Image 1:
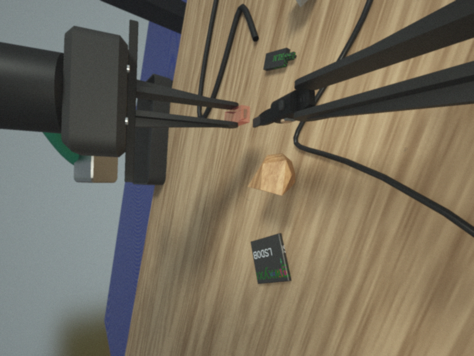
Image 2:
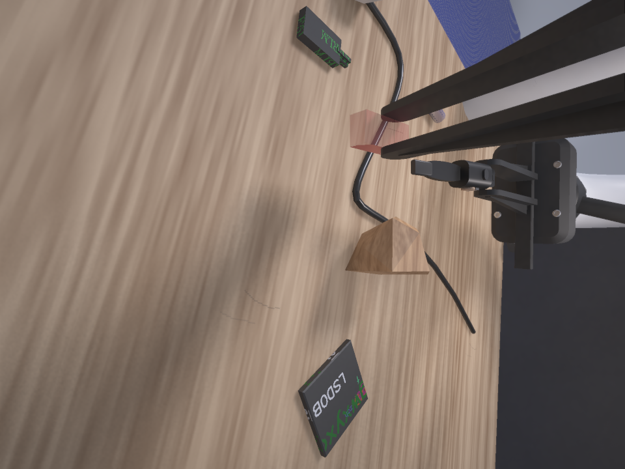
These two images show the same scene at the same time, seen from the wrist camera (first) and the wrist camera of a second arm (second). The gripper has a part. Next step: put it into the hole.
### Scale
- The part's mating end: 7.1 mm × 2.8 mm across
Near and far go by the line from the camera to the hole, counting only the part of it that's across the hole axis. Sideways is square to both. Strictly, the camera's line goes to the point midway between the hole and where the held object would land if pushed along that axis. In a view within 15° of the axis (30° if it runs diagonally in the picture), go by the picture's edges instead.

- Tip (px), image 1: (254, 123)
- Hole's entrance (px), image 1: (245, 113)
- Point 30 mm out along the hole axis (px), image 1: (267, 104)
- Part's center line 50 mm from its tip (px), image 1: (291, 106)
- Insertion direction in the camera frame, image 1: [-0.50, -0.01, 0.87]
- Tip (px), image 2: (413, 166)
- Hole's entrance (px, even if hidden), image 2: (400, 141)
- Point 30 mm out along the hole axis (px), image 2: (434, 152)
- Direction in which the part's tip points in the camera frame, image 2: [-0.83, 0.01, -0.56]
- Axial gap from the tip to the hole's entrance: 11.8 mm
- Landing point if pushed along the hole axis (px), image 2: (398, 163)
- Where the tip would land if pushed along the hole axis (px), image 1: (246, 125)

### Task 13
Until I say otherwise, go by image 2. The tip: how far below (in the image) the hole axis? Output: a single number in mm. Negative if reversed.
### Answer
9.3

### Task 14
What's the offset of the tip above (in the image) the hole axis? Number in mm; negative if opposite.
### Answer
-9.3

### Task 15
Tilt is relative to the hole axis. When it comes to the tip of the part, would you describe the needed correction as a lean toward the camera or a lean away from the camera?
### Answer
Toward

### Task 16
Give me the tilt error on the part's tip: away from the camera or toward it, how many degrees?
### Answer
Away from the camera, 7°

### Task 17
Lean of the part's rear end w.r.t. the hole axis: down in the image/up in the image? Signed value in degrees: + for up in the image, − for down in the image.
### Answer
3
